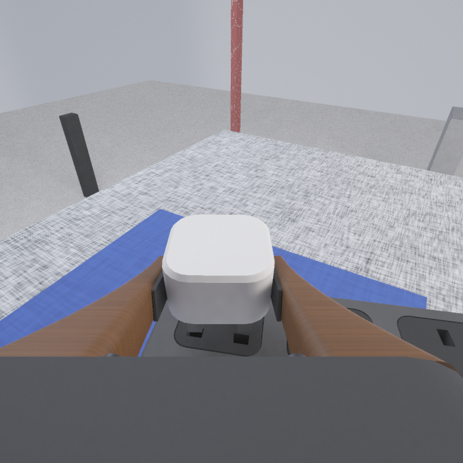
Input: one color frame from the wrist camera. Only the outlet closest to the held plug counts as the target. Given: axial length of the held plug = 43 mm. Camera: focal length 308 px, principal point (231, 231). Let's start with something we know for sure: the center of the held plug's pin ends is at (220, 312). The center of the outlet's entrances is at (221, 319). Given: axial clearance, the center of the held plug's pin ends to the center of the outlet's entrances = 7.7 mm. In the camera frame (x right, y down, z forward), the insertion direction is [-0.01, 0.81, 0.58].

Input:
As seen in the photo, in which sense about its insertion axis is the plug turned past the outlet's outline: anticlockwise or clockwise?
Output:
anticlockwise

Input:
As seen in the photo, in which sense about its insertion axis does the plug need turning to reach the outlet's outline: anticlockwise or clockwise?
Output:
clockwise

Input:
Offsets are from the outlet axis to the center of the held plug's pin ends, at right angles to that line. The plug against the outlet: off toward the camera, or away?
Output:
toward the camera

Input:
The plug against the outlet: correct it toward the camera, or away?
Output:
away

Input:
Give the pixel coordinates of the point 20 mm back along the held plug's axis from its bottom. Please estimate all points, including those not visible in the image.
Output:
(220, 282)

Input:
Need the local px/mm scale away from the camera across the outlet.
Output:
1.6

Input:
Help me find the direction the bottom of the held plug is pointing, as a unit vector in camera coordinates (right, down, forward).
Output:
[-0.01, 0.81, 0.58]

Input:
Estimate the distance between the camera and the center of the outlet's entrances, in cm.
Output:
15.9 cm

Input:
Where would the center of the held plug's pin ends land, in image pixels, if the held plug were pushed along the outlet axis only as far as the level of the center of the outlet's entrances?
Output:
(220, 322)

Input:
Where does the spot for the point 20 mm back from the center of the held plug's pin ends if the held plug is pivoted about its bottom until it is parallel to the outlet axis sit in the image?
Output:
(219, 282)

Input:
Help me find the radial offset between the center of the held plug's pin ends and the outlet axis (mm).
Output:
2 mm
